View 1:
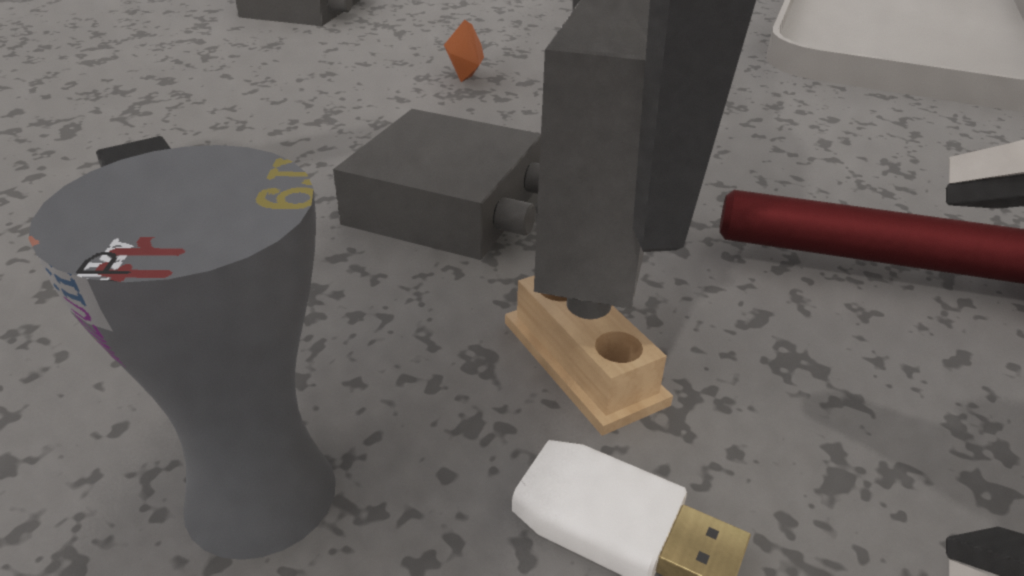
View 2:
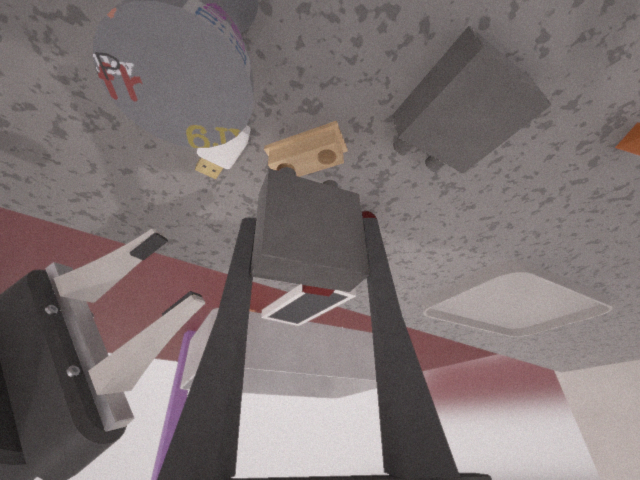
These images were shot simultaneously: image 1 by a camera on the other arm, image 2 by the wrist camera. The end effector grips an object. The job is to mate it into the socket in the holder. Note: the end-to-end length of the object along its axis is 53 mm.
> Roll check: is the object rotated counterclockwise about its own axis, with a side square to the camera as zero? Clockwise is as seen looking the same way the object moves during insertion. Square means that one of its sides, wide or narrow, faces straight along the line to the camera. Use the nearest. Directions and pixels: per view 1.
no
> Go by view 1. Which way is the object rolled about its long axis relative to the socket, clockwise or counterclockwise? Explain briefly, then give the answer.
Across its tip, its midline runs from (578, 272) to (618, 279)
Matched to the socket, that would run from (581, 281) to (614, 270)
So it's rolled about 44° clockwise
Final answer: clockwise
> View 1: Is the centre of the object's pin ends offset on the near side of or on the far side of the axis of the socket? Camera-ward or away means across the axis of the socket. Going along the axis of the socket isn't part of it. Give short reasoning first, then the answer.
View 1: tip at (598, 275), socket at (587, 316)
View 2: tip at (308, 179), socket at (305, 163)
Let g be the gap along the axis, d the offset away from view 1's camera, and s the offset to the right in view 1
s ≈ 1.2 mm
In view 1 it looks 8.5 mm out along the axis: 0.78 g + 0.62 d = 8.5
In view 2 it looks 1.5 mm across the axis (right is positive): 0.97 d - 0.25 s = 1.5
Solving: g = 9.4 mm, d = 1.9 mm
Final answer: far side
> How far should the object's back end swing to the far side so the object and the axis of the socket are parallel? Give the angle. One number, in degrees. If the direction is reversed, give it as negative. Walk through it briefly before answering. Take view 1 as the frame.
If it were straight, the object would be seen about 55° from end-on
It's seen about 55° from end-on
Its back end leans 55 - 55 = 0°
Final answer: 0
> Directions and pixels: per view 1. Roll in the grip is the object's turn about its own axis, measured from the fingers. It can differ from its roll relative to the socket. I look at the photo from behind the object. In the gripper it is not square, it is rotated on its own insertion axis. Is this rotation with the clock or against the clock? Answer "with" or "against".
with
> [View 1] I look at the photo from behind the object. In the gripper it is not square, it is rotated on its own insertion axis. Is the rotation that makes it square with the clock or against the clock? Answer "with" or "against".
against
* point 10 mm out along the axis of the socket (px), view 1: (591, 277)
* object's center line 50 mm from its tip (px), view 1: (624, 31)
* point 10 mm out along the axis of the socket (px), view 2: (305, 177)
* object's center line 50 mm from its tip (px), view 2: (310, 268)
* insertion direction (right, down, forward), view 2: [-0.02, -0.82, 0.57]
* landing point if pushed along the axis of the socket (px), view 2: (308, 166)
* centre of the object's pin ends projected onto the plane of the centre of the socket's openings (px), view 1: (594, 311)
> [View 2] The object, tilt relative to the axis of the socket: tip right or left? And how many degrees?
left, 1 degree
